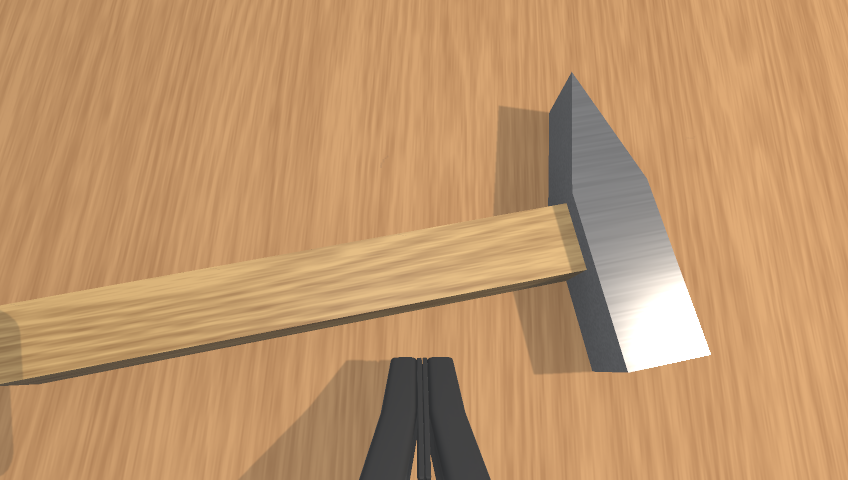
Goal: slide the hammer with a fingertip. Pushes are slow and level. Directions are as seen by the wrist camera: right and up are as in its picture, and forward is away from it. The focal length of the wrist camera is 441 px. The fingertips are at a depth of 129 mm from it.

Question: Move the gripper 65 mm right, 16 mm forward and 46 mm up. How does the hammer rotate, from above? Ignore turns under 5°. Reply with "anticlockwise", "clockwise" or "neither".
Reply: neither

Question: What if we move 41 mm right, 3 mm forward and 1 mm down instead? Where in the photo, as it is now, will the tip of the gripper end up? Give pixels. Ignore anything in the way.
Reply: (560, 376)
